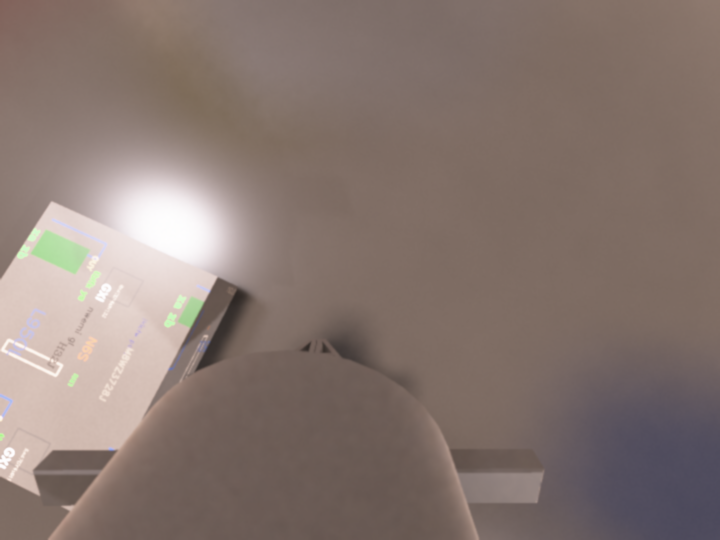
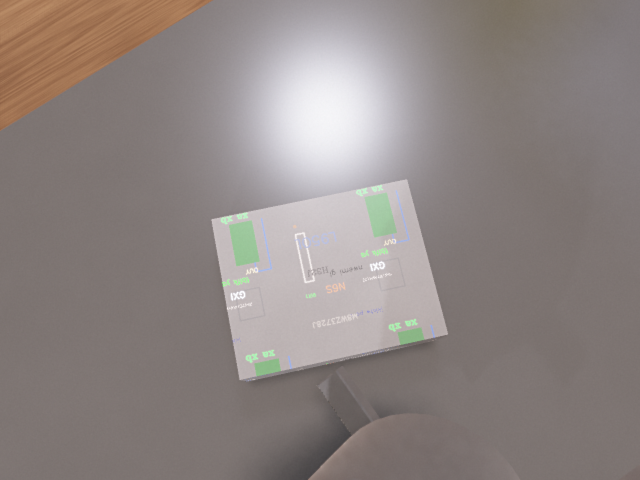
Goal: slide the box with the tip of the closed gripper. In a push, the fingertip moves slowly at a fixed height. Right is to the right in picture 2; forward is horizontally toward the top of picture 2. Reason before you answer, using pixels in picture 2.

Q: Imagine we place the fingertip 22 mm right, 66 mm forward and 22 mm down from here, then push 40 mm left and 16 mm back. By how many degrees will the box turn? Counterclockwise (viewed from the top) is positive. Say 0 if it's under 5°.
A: Center of mass: [326, 281]
Path: [489, 284] to [396, 322]
Looking along the push, its line passes 26 mm left of the center of mass.
Pushing on the left turns it clockwise.
Answer: -21
